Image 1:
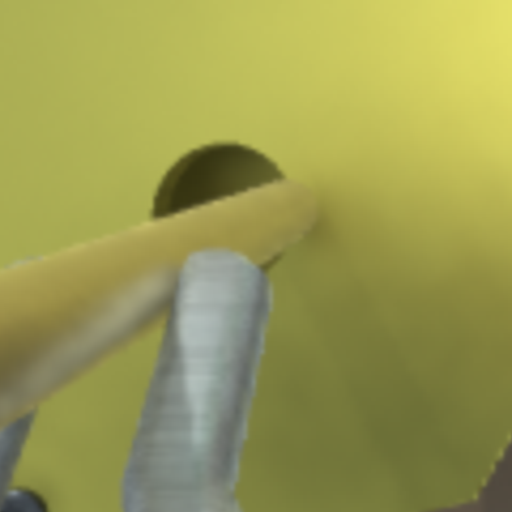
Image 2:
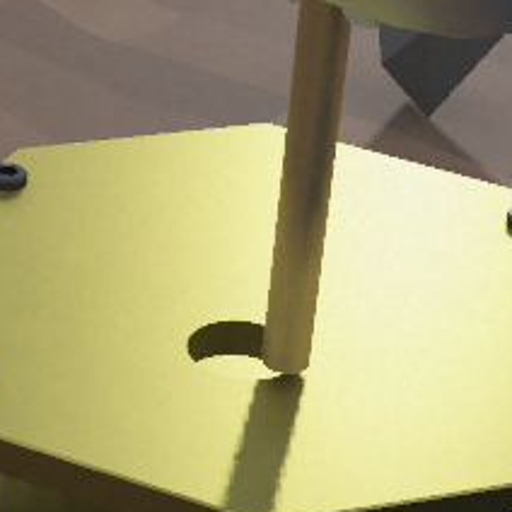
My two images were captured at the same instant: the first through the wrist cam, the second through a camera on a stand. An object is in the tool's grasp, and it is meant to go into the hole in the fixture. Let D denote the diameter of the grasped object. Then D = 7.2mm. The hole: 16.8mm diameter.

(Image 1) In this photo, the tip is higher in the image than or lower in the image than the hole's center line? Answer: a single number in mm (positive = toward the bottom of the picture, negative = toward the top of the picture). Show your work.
Tip at (286, 210), hole at (223, 214)
Gap along the axis ≈ 1.4 mm
Pushed straight in, it lands at (289, 210)
Its miss has a component of 3.8 px toward the top of the picture
Scale that way ≈ 8.57 px/mm
Offset = 3.8 / 8.57 = 0.4 mm
Answer: -0.4
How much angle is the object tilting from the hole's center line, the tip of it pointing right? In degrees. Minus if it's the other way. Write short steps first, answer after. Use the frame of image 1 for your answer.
Tip at (286, 210)
50 mm back along its center line: (166, 267)
If it were straight, that would be at (149, 230)
The difference has a component of 17.4 px right
At about 13.25 px/mm, that's 17.4 / 13.25 = 1.3 mm
Its back end leans asin(1.3 / 50) = 1° that way, so its tip points left
Answer: -1
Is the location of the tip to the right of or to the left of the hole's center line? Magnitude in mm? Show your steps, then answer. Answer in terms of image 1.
Tip at (286, 210), hole at (223, 214)
Gap along the axis ≈ 1.4 mm
Pushed straight in, it lands at (289, 210)
Its miss has a component of 65.2 px right
Scale that way ≈ 8.52 px/mm
Offset = 65.2 / 8.52 = 7.7 mm
Answer: Right, 7.7 mm
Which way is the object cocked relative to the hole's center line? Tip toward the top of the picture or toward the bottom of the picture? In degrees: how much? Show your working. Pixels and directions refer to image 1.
Tip at (286, 210)
50 mm back along its center line: (166, 267)
If it were straight, that would be at (149, 230)
The difference has a component of 37.5 px toward the bottom of the picture
At about 13.36 px/mm, that's 37.5 / 13.36 = 2.8 mm
Its back end leans asin(2.8 / 50) = 3° that way, so its tip points toward the top of the picture
Answer: Up, 3°
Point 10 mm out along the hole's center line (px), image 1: (200, 217)
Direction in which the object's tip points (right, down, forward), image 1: [-0.01, 0.00, 1.00]
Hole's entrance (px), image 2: (242, 349)
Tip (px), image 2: (285, 360)
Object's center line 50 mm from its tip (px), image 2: (320, 58)
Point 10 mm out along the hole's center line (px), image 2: (248, 292)
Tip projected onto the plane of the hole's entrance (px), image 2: (284, 368)
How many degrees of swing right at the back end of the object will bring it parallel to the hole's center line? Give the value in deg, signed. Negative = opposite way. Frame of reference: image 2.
1
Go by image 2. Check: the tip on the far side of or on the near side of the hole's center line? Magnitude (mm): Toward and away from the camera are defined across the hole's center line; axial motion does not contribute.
Near side, 3.8 mm
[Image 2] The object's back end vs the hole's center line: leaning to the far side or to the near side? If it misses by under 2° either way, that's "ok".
Near side
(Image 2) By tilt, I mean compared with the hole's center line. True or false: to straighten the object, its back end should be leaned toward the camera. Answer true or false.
false
